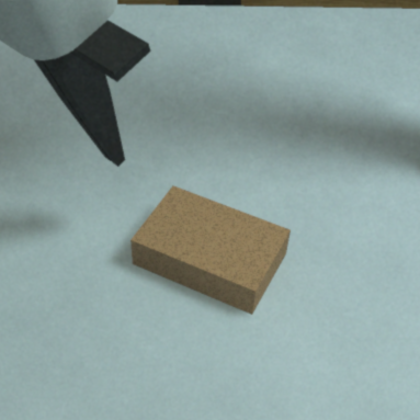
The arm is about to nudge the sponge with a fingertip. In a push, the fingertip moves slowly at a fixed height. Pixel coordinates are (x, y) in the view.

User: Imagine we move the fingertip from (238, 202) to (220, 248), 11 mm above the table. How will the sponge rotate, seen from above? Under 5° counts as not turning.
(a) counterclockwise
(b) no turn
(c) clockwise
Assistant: c
